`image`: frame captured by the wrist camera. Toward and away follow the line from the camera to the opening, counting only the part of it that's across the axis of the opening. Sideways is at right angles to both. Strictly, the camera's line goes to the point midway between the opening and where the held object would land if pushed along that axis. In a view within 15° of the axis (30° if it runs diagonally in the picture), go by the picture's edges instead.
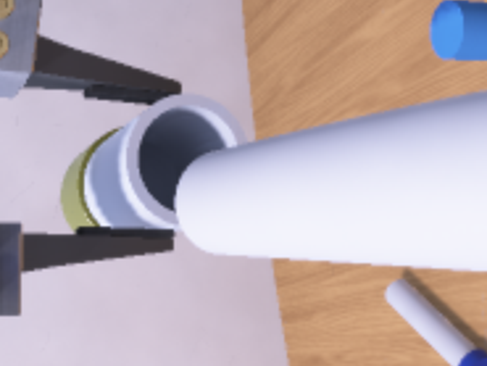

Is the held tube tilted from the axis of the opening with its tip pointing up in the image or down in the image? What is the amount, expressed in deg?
Up, 3°
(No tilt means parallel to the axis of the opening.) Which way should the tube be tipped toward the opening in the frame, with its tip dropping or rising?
dropping
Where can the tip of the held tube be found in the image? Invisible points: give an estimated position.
(222, 202)
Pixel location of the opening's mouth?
(189, 159)
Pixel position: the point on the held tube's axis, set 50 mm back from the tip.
(364, 190)
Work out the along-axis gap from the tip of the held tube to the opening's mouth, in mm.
20 mm
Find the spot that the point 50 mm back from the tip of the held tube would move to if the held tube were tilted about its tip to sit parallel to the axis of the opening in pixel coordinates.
(358, 167)
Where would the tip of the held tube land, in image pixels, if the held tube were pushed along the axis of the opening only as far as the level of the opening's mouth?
(188, 211)
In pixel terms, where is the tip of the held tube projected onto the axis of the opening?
(223, 144)
